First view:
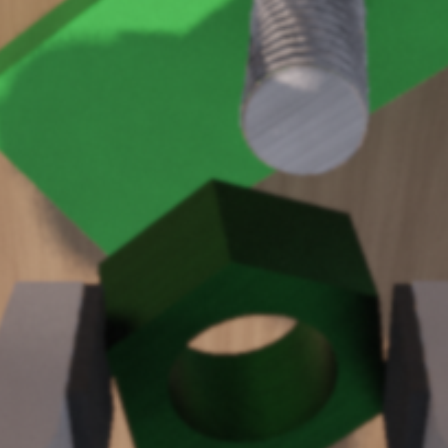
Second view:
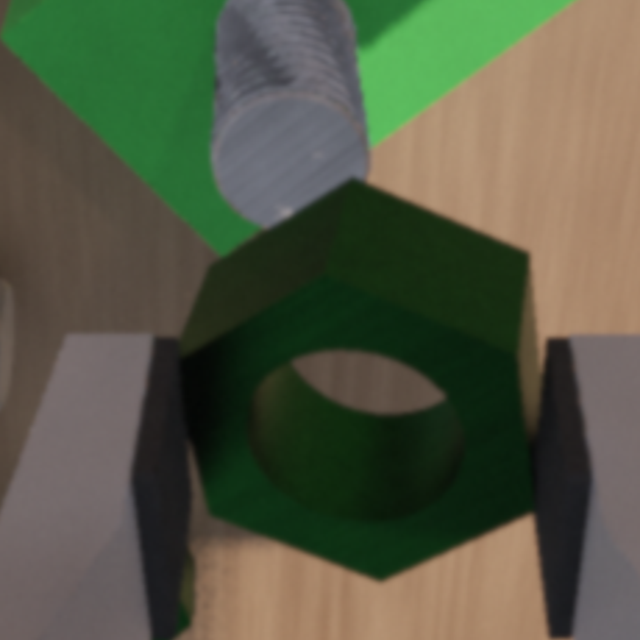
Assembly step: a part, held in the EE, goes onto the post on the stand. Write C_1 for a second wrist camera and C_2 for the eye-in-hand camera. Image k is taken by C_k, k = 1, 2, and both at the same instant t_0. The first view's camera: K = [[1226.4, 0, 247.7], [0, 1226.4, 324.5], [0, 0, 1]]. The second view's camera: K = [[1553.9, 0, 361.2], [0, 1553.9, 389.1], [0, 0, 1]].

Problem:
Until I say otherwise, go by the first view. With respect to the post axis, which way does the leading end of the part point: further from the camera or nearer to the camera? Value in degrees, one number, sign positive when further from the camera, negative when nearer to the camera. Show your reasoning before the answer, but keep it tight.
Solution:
Leading end at (234, 293)
10 mm back along its center line: (245, 343)
If it were straight, that would be at (228, 345)
The difference has a component of 1.8 px nearer to the camera
At about 5.96 px/mm, that's 1.8 / 5.96 = 0.3 mm
Its back end leans asin(0.3 / 10) = 2° that way, so its leading end points further from the camera
So: 2
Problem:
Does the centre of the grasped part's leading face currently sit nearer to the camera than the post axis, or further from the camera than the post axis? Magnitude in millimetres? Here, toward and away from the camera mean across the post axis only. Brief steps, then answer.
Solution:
The first view: leading end at (234, 293), post at (304, 124)
The second view: leading end at (379, 334), post at (291, 165)
Let g be the gap along the axis, d the offset away from the first view's camera, and s the offset to the right in the first view
s ≈ -8.0 mm
In the first view it looks 21.9 mm out along the axis: 0.53 g + 0.84 d + 0.03 s = 21.9
In the second view it looks 17.2 mm out along the axis: 0.48 g - 0.88 d - 0.05 s = 17.2
Solving: g = 38.6 mm, d = 2.0 mm
So: further, 2.0 mm
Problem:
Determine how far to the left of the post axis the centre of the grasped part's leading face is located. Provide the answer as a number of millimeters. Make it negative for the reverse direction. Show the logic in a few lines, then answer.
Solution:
Leading end at (234, 293), post at (304, 124)
Gap along the axis ≈ 38.5 mm
Pushed straight on, it lands at (251, 131)
Its miss has a component of 52.2 px to the left
Scale that way ≈ 6.56 px/mm
Offset = 52.2 / 6.56 = 8.0 mm
So: 8.0
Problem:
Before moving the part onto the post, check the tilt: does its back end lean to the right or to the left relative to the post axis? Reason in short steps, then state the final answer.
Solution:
Leading end at (234, 293)
10 mm back along its center line: (245, 343)
If it were straight, that would be at (228, 345)
The difference has a component of 16.3 px to the right
At about 8.1 px/mm, that's 16.3 / 8.1 = 2.0 mm
Its back end leans asin(2.0 / 10) = 12° that way, so its leading end points to the left
So: right
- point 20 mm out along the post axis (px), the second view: (295, 252)
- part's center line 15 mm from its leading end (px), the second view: (357, 426)
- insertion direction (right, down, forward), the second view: [-0.06, -0.60, 0.80]
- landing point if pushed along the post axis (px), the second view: (357, 153)
